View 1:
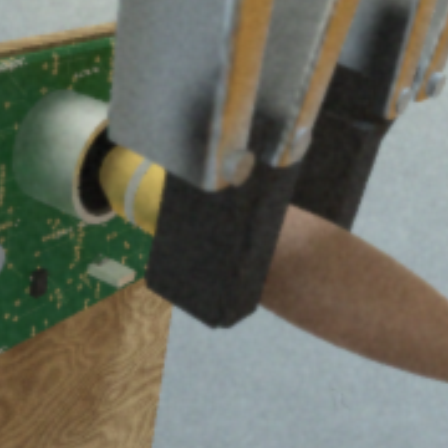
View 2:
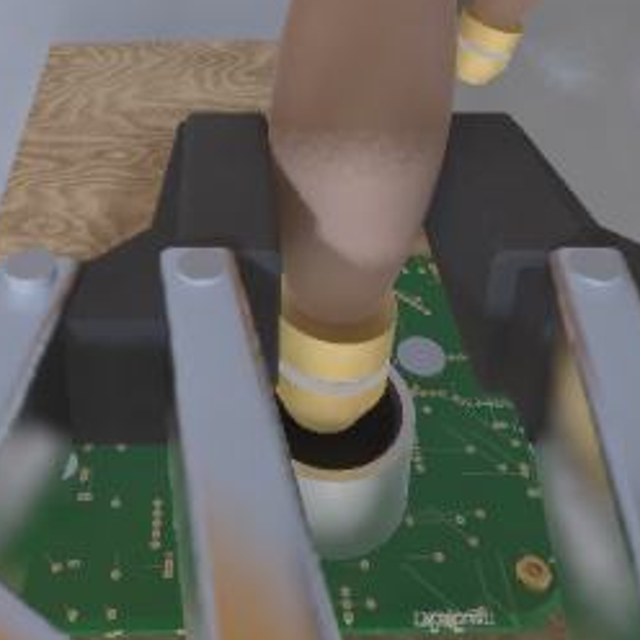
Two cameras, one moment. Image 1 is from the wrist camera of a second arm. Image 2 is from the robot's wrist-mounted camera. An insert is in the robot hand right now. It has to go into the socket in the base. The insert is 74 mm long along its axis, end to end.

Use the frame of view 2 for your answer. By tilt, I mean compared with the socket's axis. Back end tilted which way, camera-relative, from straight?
Away from the camera.

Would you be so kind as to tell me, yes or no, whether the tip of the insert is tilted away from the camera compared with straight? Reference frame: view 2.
No

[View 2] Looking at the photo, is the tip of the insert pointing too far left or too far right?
It's pointing too far left.

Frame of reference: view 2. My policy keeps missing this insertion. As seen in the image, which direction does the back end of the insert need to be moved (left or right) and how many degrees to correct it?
Left, 4 degrees

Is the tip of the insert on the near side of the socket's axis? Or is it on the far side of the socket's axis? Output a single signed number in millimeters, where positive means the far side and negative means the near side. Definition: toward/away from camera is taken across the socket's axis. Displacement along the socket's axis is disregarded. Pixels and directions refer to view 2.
0
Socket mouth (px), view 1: [111, 168]
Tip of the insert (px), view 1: [117, 167]
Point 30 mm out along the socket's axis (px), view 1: [246, 222]
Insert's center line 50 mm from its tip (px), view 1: [342, 289]
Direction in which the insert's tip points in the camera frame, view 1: [-0.72, -0.39, 0.57]
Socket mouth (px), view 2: [328, 404]
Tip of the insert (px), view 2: [321, 402]
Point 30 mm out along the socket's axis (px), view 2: [337, 227]
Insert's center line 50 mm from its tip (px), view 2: [365, 65]
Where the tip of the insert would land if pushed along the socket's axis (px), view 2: [321, 405]
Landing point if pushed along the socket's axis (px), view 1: [115, 166]
